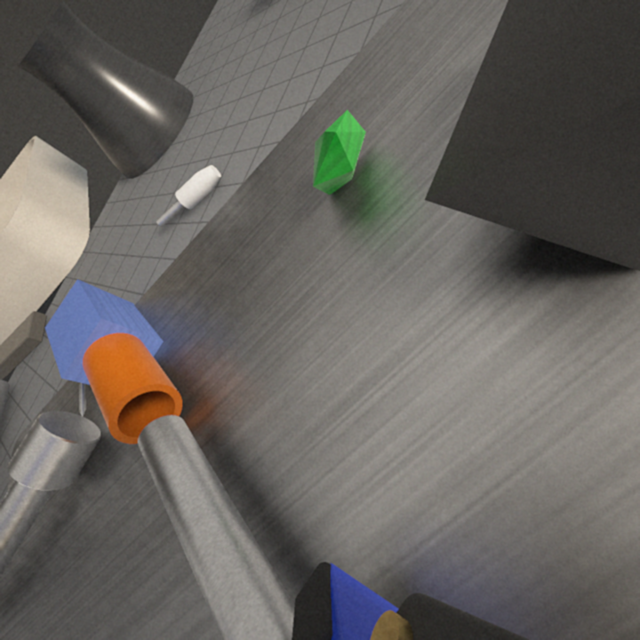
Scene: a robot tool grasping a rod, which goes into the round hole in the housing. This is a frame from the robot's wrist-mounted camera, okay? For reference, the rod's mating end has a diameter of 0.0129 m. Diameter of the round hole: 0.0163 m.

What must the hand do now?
It's lined up and straight, so slide it straight in.

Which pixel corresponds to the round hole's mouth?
(147, 414)

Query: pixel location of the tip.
(162, 434)

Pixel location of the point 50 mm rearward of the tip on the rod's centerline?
(249, 603)

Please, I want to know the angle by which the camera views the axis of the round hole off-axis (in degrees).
41°

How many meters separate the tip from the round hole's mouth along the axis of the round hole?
0.010 m

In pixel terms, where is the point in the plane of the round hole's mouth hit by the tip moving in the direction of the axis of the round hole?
(150, 413)

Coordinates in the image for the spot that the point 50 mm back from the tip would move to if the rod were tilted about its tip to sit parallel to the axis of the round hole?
(255, 595)

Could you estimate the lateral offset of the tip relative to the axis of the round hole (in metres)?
0.001 m
